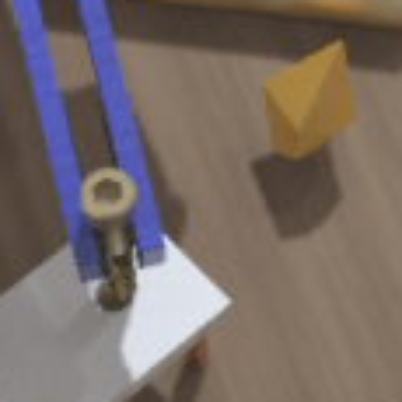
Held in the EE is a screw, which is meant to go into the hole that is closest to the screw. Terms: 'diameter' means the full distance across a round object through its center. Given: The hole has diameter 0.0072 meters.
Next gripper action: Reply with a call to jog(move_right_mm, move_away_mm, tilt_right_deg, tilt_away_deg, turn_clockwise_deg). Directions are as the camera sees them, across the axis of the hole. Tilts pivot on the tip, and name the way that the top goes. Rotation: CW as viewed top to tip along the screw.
jog(-1.9, 0.0, -1, 6, 0)
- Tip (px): (121, 285)
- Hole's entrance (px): (112, 292)
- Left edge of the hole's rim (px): (93, 296)
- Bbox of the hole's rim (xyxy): [93, 274, 131, 309]
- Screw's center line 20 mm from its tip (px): (115, 245)
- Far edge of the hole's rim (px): (109, 275)
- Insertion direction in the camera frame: [0.07, 0.52, 0.85]
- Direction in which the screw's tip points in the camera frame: [0.04, 0.43, 0.90]
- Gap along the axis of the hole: 1.7 mm
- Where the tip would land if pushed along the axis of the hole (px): (122, 289)
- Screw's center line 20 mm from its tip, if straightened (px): (111, 235)
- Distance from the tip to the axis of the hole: 1.9 mm
